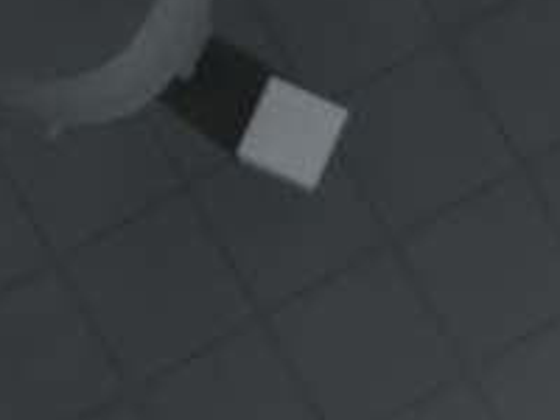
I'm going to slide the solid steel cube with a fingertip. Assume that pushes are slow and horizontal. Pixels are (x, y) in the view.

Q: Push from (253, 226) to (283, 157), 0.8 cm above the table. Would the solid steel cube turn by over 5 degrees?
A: No
